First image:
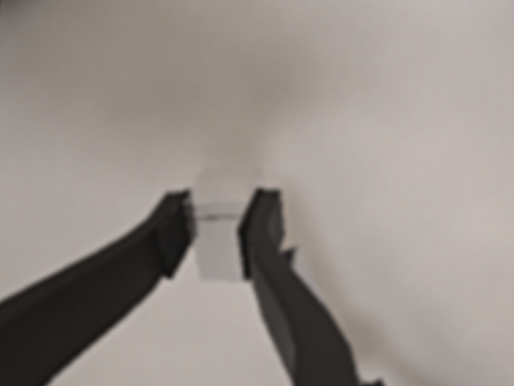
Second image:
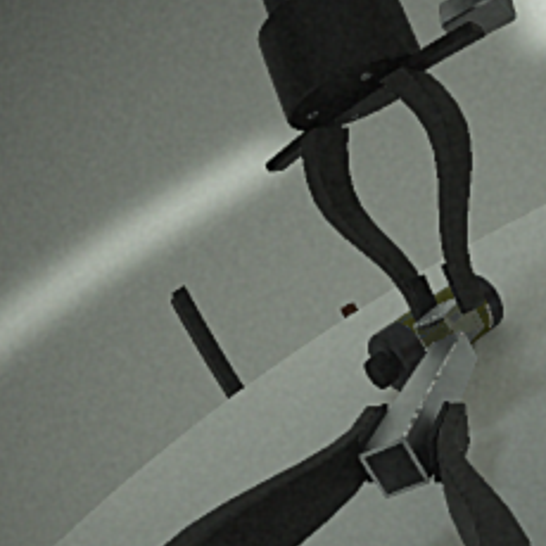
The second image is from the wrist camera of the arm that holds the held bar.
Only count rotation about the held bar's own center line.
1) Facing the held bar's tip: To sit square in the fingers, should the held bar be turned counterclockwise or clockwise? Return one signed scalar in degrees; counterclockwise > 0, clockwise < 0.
21
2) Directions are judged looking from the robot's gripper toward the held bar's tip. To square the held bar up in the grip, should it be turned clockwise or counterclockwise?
clockwise
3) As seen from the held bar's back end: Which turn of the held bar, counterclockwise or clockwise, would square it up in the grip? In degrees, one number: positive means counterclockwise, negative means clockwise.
-21
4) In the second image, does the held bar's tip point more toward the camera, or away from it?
away
